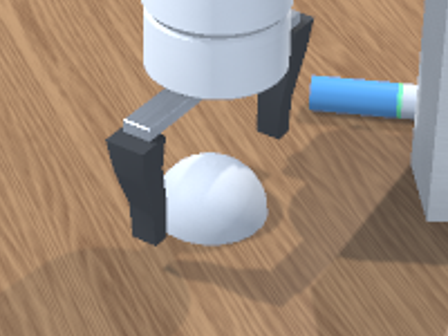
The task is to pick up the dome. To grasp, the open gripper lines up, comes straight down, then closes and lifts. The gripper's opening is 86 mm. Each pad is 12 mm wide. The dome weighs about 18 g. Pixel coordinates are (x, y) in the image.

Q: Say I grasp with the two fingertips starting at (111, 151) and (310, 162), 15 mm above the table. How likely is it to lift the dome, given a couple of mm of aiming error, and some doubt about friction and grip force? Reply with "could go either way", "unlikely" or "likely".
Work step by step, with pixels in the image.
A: Way in: clear.
The fingers overlap it by 6 mm from their tips.
They meet a corner or a slope.
That's too steep for friction to hold.
Answer: unlikely
